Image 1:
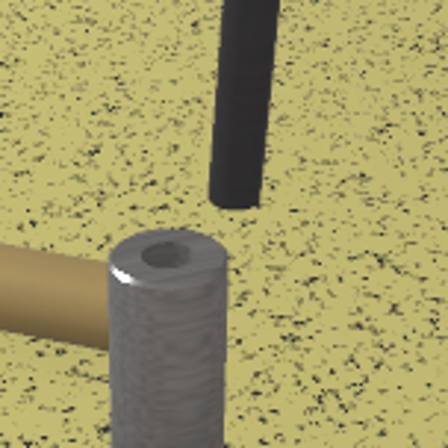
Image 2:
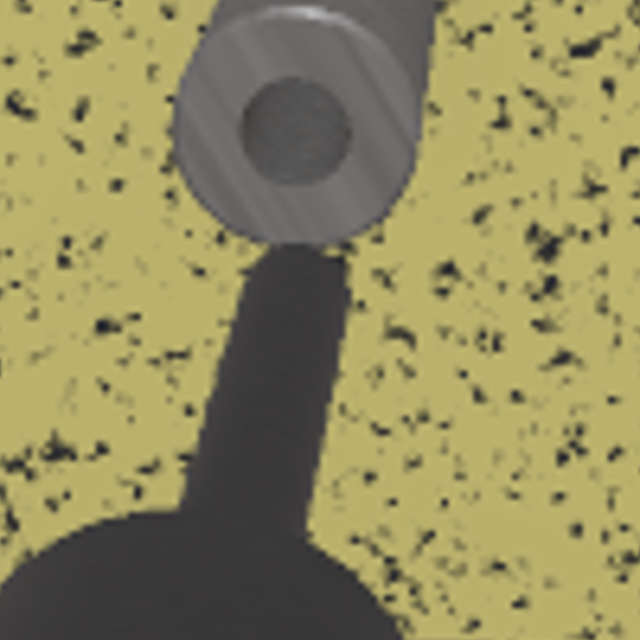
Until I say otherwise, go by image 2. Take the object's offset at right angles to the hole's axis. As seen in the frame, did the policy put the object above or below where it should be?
Below
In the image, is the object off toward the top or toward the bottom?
Bottom
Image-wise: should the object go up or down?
Up
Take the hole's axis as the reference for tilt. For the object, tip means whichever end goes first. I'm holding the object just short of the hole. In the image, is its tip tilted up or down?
Up
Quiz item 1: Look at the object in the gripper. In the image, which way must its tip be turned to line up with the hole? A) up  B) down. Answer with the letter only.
B
